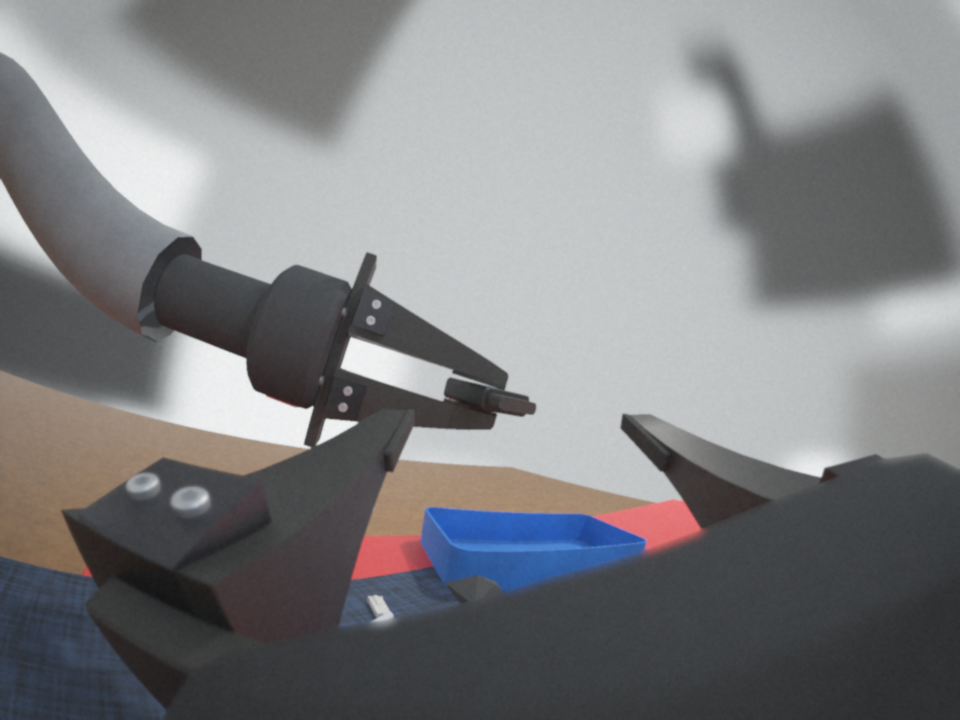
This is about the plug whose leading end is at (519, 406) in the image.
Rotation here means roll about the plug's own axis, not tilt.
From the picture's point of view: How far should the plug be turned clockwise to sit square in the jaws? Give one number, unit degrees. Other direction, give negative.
4
